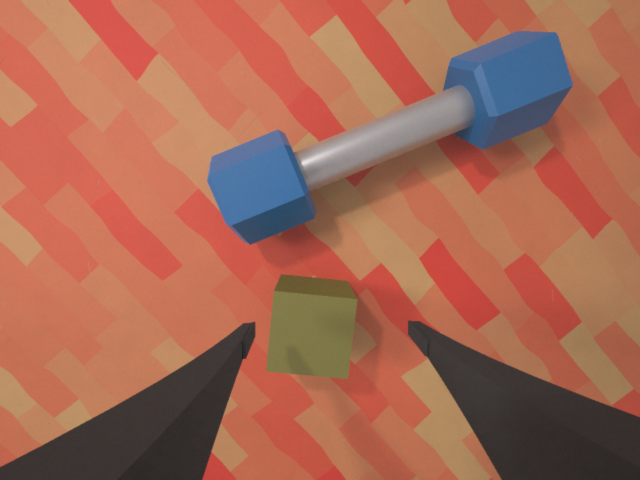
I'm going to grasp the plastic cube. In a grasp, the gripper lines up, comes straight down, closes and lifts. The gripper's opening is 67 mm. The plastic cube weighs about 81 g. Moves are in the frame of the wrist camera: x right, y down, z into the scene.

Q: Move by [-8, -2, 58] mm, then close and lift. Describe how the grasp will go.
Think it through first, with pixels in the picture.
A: Open fingertips: [261, 300] and [369, 299]
Their height above the table: 18 mm
Way in: clear.
The fingers overlap it by 27 mm from their tips.
Width at the pads: 45 mm
Once gripped, the pads press on it about 5° from head-on.
Weight: about 81 g
Center of mass: [311, 321], 12 mm horizontally from the middle of where it's gripped
The pads can hold that.
Answer: It's held firmly, and lifts cleanly.
